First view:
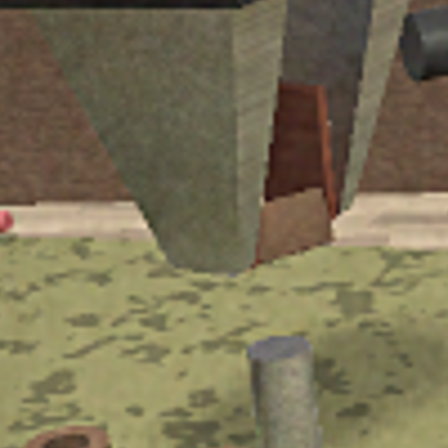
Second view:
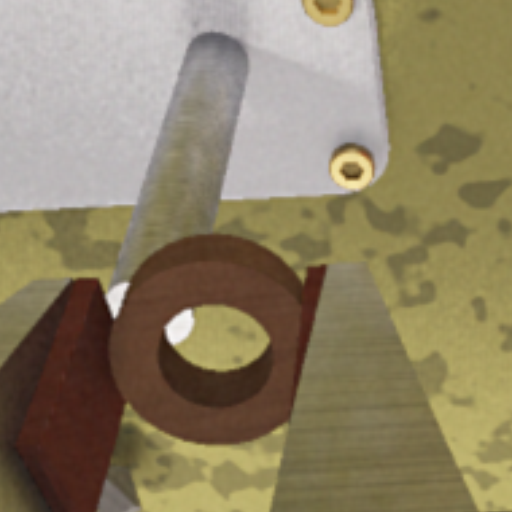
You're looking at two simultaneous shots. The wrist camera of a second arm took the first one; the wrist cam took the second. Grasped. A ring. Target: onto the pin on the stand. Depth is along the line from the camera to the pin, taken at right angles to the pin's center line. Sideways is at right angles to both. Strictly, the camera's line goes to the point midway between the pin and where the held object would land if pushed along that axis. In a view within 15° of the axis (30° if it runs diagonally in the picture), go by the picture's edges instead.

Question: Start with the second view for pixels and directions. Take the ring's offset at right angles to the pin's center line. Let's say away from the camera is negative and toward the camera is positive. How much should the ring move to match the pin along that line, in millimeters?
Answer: -8.8 mm

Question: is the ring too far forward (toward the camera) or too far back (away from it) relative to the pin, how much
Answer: too far forward, 8.8 mm

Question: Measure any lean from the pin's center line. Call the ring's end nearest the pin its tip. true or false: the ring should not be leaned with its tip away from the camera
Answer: true

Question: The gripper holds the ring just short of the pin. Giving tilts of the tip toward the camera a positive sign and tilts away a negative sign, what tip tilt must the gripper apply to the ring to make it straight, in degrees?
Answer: +20°

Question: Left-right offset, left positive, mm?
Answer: -6.2 mm

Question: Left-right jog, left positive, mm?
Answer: 6.2 mm
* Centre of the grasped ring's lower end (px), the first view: [276, 258]
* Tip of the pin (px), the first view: [278, 347]
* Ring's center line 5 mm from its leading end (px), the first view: [266, 222]
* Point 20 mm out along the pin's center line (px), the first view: [261, 200]
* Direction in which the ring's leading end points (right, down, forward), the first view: [0.28, 0.96, 0.09]
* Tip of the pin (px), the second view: [148, 315]
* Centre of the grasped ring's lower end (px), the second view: [219, 323]
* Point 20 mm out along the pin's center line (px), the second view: [104, 472]
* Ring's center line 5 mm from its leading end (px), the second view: [217, 345]
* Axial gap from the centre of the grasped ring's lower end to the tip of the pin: 8.4 mm
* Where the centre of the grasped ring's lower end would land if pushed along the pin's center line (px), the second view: [231, 263]
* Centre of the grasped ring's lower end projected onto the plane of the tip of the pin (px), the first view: [282, 316]

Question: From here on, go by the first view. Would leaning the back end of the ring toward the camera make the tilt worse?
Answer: No

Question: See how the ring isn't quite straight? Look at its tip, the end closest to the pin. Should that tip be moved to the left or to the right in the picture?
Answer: Left
